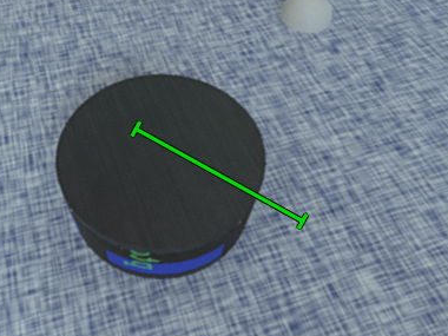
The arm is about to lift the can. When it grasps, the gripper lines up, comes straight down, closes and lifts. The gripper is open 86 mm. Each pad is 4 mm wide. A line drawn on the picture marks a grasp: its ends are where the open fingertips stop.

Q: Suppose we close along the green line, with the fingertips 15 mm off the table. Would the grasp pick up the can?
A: No
